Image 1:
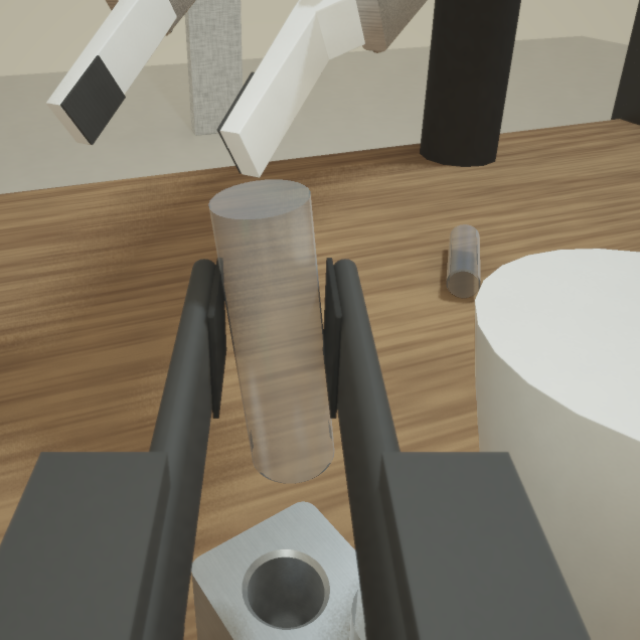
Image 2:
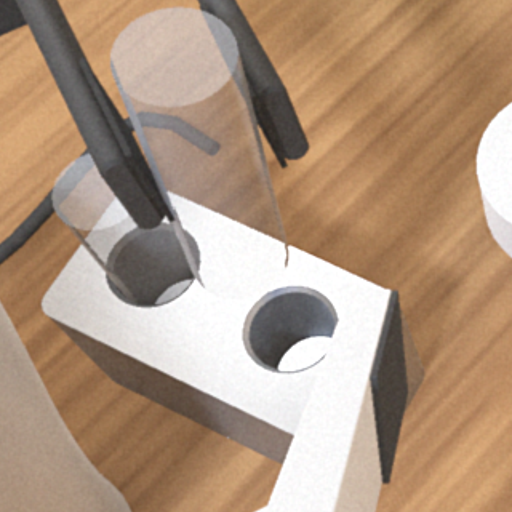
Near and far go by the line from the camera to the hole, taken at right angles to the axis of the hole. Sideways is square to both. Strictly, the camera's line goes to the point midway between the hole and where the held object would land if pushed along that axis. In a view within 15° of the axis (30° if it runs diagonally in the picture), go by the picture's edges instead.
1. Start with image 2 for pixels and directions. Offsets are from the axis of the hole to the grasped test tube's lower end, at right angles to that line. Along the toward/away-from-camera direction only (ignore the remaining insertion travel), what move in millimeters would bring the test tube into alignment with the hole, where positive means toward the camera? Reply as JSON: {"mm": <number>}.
{"mm": -3.2}

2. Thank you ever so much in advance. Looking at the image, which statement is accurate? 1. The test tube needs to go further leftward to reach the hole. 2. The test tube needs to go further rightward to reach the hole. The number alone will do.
2

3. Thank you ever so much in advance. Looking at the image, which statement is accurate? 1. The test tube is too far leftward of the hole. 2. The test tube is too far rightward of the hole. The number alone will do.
1

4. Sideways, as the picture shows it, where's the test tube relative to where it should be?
Too far left

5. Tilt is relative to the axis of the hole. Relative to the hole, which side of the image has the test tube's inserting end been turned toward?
Left

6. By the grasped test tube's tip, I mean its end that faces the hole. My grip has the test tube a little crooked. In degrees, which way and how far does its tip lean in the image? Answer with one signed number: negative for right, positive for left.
6°

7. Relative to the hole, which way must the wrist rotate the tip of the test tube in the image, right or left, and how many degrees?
Right, 6 degrees
